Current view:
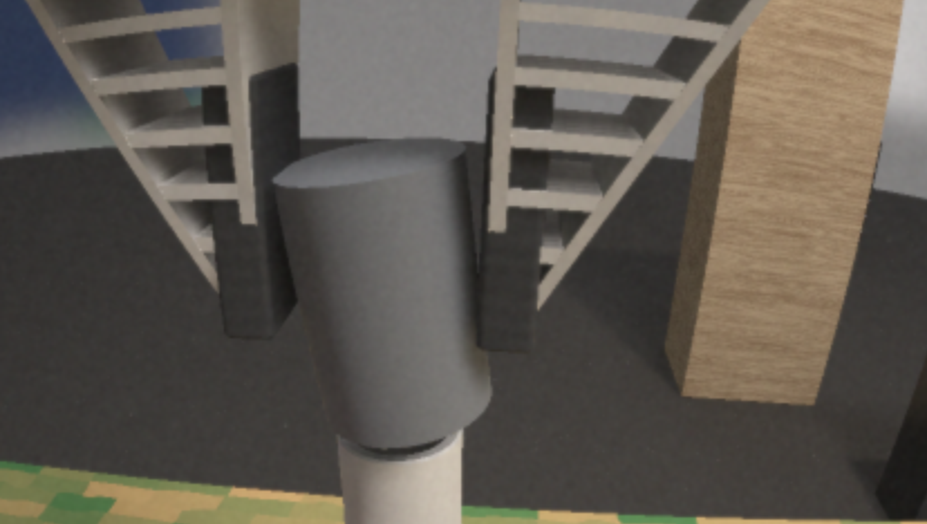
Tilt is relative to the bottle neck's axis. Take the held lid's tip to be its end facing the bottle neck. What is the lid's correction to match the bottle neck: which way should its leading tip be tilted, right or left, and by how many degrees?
Left, 8 degrees

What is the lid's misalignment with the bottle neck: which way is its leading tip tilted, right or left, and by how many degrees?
Right, 8 degrees

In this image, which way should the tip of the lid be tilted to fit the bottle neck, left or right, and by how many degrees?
Left, 8 degrees

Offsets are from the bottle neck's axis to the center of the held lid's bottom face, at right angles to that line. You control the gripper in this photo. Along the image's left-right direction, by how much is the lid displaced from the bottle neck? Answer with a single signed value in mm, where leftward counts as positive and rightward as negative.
-1.2 mm
